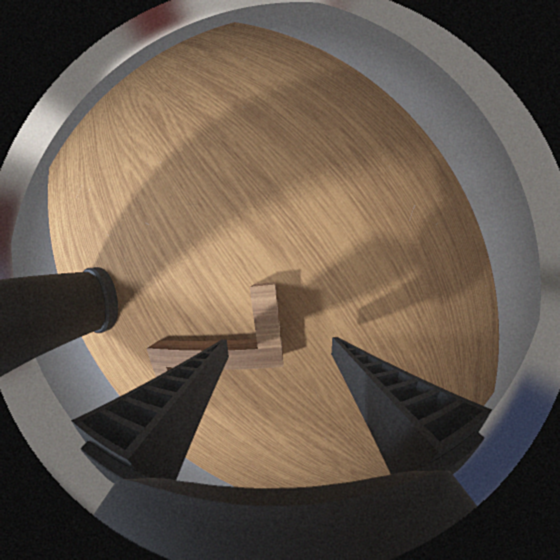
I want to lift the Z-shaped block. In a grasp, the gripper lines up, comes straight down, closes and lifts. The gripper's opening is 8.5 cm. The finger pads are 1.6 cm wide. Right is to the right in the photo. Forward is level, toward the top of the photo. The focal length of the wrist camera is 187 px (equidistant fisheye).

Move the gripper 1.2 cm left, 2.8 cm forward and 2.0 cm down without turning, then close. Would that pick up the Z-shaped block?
Yes.
